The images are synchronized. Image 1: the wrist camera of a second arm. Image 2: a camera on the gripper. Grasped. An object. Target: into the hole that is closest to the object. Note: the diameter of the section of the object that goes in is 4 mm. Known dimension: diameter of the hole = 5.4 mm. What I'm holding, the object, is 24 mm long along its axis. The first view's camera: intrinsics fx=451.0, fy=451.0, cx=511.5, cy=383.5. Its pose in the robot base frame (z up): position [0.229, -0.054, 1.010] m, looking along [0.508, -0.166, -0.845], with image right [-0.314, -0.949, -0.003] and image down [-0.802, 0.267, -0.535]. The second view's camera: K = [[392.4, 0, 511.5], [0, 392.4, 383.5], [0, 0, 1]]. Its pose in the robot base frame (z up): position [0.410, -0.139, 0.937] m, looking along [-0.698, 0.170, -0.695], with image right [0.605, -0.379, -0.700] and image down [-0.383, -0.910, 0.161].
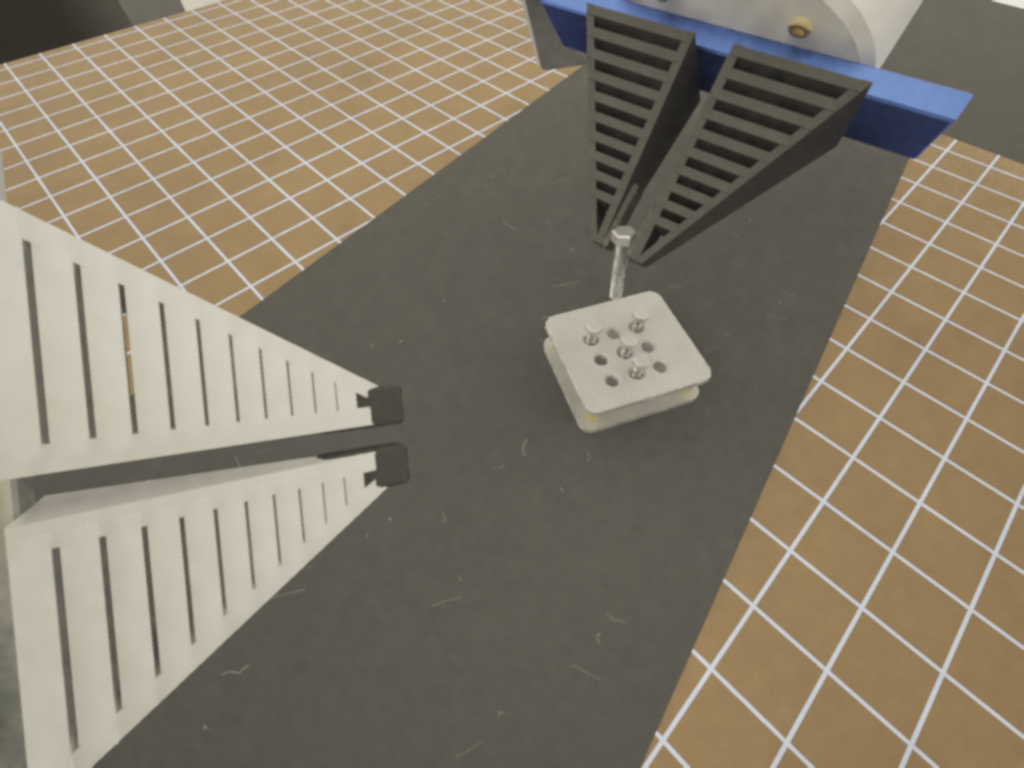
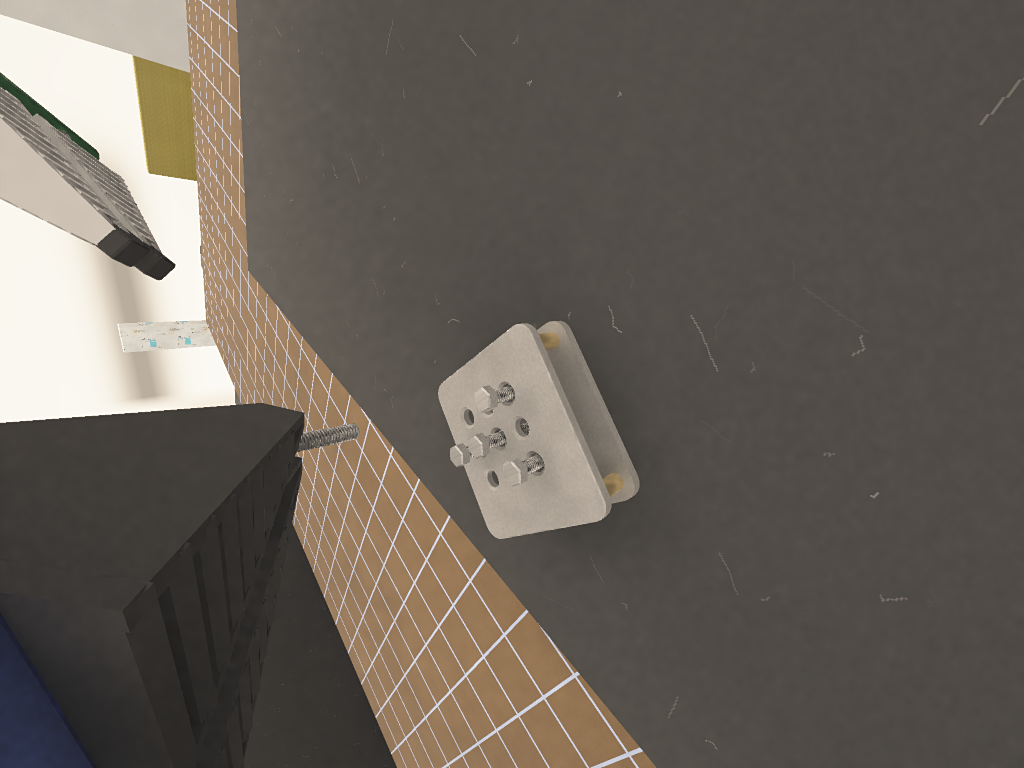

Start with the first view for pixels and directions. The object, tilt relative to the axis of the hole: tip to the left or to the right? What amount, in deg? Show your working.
Tip at [615, 296]
20 mm back along its center line: [622, 242]
If it were straight, that would be at [628, 248]
The difference has a component of 7.3 px to the left
At about 3.45 px/mm, that's 7.3 / 3.45 = 2.1 mm
Its tail end leans asin(2.1 / 20) = 6° that way, so its tip points to the right
Final answer: 6° right
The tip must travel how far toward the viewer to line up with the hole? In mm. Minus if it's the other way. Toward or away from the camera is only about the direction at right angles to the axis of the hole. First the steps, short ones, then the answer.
The first view: tip at [615, 296], hole at [601, 359]
The second view: tip at [355, 431], hole at [485, 406]
Let g be the gap along the axis, d the offset away from the first view's camera, and s the offset to the right in the first view
s ≈ -1.2 mm
In the first view it looks 21.0 mm out along the axis: 0.6 g + 0.8 d = 21.0
In the second view it looks 31.6 mm out along the axis: 0.77 g - 0.57 d + 0.28 s = 31.6
Solving: g = 39.2 mm, d = -3.1 mm
Final answer: -3.1
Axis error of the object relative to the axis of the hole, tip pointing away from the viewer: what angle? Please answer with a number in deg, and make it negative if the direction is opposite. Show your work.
Tip at [615, 296]
20 mm back along its center line: [622, 242]
If it were straight, that would be at [628, 248]
The difference has a component of 5.6 px away from the viewer
At about 2.29 px/mm, that's 5.6 / 2.29 = 2.4 mm
Its tail end leans asin(2.4 / 20) = 7° that way, so its tip points toward the viewer
Final answer: -7
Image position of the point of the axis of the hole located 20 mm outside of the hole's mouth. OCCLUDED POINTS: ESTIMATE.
[610, 327]
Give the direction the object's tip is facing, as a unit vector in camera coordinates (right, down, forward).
[0.06, 0.65, 0.75]
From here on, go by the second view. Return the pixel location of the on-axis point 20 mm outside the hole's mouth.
[429, 421]
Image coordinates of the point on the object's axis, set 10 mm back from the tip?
[313, 439]
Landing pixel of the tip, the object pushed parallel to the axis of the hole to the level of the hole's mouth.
[478, 400]
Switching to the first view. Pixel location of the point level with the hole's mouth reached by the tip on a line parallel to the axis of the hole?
[597, 364]
